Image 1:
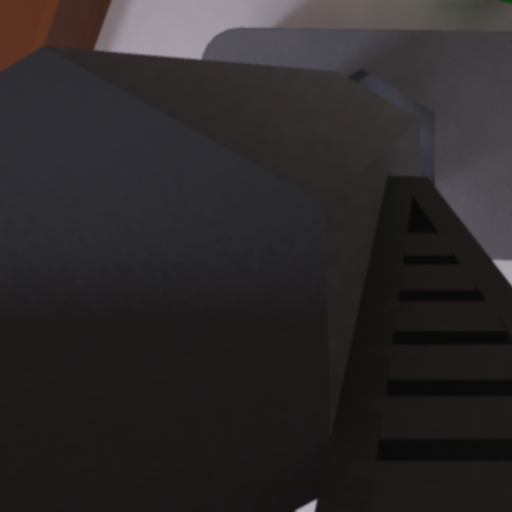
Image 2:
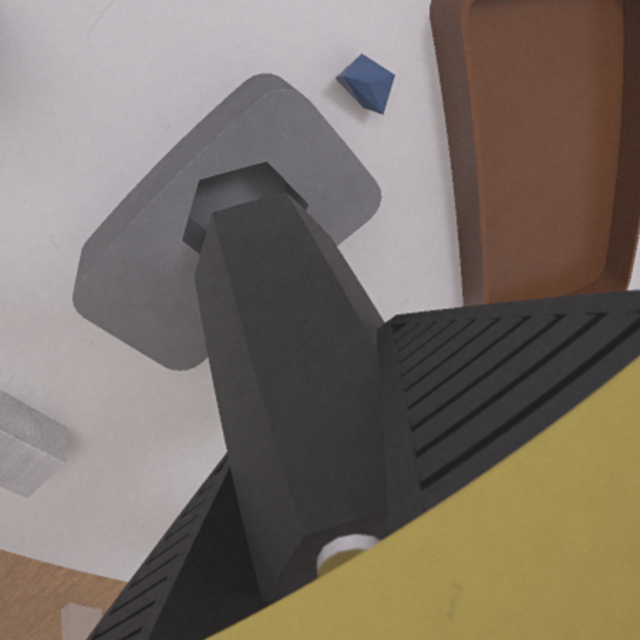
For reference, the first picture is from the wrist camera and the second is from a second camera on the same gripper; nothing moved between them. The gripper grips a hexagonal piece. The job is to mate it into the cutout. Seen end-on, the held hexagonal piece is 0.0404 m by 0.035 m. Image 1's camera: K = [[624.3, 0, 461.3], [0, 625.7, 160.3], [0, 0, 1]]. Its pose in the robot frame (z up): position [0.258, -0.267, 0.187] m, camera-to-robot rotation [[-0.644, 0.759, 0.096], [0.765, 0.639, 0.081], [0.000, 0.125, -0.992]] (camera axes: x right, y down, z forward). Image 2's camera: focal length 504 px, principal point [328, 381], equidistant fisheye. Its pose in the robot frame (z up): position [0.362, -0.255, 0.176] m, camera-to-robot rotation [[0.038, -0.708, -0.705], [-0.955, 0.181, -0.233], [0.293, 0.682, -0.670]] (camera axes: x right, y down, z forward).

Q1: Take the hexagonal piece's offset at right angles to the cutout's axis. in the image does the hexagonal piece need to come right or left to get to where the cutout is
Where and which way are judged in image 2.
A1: left

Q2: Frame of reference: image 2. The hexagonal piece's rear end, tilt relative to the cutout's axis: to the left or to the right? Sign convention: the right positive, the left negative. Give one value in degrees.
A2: 0

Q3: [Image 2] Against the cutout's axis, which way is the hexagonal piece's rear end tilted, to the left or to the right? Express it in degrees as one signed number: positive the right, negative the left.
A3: 0

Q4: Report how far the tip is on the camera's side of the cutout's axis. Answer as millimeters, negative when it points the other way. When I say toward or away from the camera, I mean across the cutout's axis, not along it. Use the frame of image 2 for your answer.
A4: 0
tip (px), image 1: [339, 166]
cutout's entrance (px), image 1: [362, 153]
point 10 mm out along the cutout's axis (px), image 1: [355, 158]
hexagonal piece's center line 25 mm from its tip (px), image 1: [311, 185]
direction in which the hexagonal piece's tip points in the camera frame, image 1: [0.00, -0.13, 0.99]
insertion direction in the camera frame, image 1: [0.00, -0.13, 0.99]
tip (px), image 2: [262, 255]
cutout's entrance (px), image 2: [245, 221]
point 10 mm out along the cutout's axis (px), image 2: [250, 235]
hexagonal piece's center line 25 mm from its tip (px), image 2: [282, 305]
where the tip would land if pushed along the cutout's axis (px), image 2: [248, 219]
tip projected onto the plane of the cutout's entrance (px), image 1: [357, 153]
